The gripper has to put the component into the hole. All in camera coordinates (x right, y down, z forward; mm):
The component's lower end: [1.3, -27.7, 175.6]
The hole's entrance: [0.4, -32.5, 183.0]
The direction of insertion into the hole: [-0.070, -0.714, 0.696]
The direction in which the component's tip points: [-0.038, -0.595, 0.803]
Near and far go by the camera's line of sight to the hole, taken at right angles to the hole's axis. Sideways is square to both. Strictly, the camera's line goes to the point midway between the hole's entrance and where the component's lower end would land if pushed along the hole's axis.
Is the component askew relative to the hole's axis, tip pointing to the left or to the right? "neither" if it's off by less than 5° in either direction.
neither

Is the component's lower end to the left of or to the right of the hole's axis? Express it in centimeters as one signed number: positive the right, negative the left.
0.1

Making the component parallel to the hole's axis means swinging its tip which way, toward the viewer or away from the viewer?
Toward

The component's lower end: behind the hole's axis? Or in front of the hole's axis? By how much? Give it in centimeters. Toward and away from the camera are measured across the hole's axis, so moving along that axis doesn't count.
0.2 cm in front
